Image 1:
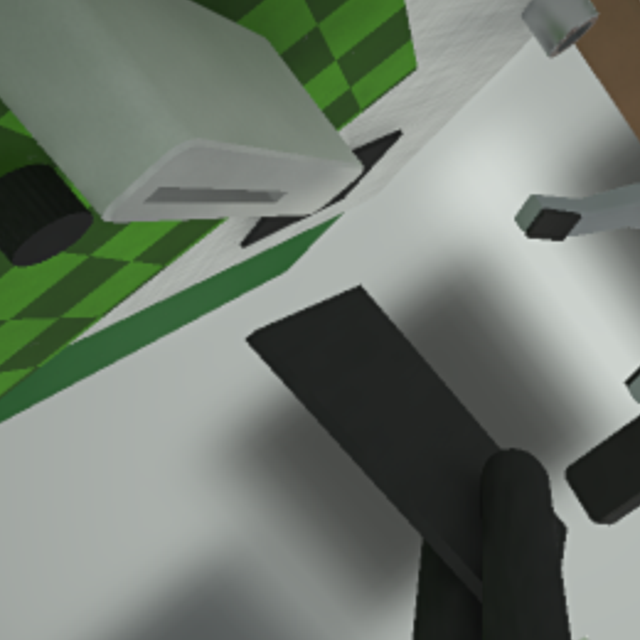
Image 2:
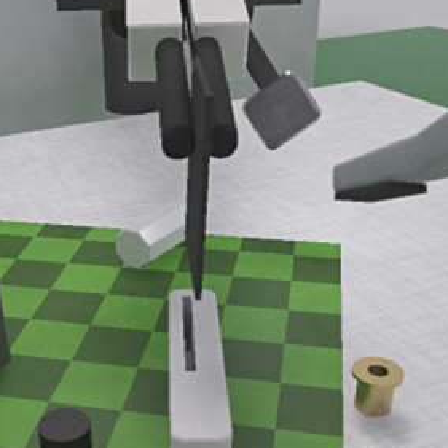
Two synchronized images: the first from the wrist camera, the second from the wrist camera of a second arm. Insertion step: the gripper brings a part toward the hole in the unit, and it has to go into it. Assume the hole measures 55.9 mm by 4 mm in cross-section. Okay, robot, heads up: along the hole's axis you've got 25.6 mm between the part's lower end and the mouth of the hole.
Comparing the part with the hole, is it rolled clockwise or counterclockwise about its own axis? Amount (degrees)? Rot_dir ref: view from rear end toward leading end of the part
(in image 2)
counterclockwise, 3 degrees
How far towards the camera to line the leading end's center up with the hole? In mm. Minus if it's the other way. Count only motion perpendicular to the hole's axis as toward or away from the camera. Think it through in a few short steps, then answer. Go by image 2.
Image 2: leading end at [192, 264], hole at [188, 330]
Image 1: leading end at [312, 307], hole at [227, 196]
Let g be the gap along the axis, d the offset away from image 2's camera, and s the offset to the right in image 2
s ≈ 1.3 mm
In image 2 it looks 25.2 mm out along the axis: 0.85 g + 0.53 d = 25.2
In image 1 it looks 23.1 mm out along the axis: 0.97 g - 0.23 d - 0.07 s = 23.1
Solving: g = 25.5 mm, d = 6.7 mm
Answer: 6.7
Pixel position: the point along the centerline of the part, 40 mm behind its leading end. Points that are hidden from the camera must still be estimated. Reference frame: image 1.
[452, 468]
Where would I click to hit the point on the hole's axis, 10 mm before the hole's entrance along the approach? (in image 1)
[263, 240]
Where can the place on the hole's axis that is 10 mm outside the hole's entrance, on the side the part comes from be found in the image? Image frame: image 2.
[188, 308]
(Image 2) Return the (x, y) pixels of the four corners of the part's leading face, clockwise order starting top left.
[184, 234], [190, 234], [201, 300], [194, 300]
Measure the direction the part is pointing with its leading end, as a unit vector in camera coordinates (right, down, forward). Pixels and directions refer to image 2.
[-0.01, 0.86, 0.51]
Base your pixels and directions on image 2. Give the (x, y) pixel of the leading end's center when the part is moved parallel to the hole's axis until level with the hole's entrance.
[191, 321]
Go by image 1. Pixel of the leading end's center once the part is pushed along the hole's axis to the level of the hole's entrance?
[218, 190]
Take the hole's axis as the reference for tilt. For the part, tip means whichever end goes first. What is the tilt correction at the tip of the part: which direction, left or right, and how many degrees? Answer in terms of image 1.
Right, 2°
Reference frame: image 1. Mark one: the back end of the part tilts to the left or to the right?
right
